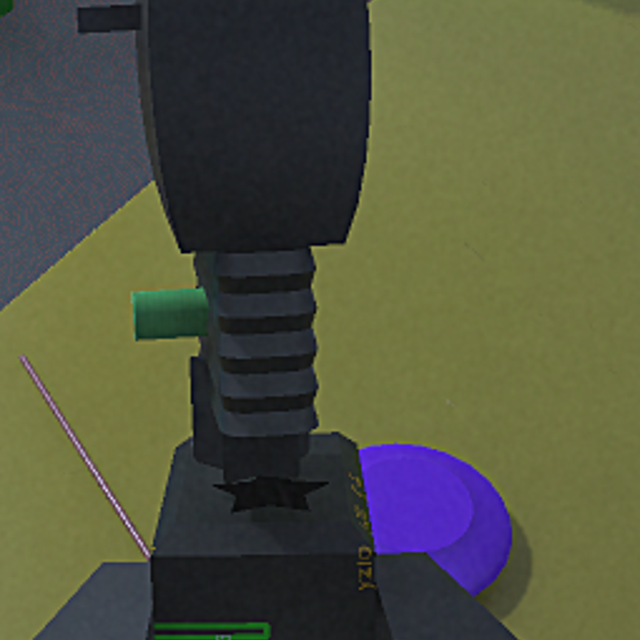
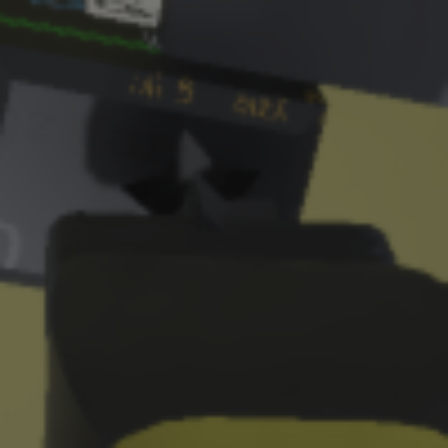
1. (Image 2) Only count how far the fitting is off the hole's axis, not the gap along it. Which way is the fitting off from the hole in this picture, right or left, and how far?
Right, 0.7 mm
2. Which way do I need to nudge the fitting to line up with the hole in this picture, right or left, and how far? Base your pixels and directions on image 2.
Left, 0.7 mm
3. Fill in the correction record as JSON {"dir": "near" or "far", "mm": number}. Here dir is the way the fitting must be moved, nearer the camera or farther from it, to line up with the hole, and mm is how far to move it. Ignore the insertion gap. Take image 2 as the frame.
{"dir": "near", "mm": 2.0}
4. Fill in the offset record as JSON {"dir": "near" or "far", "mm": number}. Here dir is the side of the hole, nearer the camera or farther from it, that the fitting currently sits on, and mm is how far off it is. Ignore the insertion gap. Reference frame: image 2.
{"dir": "far", "mm": 2.0}
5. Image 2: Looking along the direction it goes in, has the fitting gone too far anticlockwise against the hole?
Yes
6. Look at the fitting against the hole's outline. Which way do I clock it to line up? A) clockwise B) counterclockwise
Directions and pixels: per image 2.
A
